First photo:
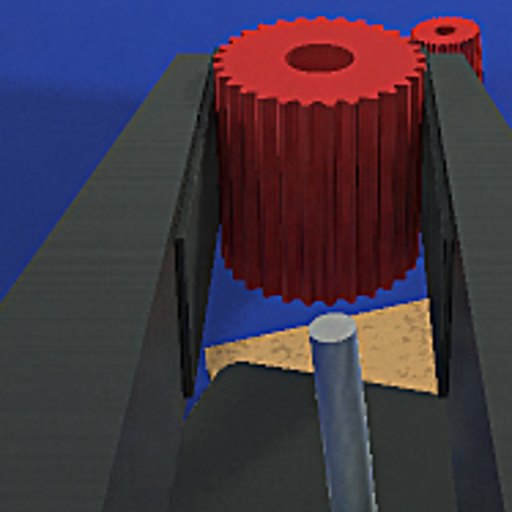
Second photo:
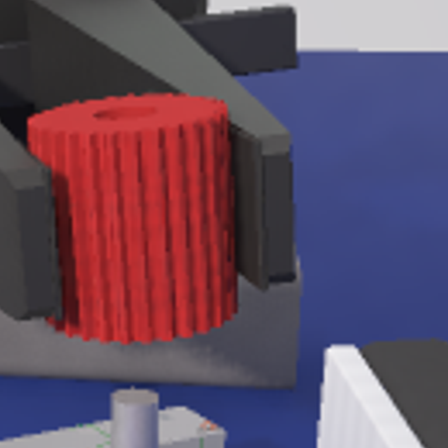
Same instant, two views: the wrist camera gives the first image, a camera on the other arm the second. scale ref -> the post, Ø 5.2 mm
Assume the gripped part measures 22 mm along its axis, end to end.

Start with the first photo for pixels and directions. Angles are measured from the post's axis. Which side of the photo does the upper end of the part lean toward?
The right.
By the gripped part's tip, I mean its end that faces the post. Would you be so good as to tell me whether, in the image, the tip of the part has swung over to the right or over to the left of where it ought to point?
It has swung 5° over to the left.
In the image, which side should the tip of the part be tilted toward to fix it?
Right
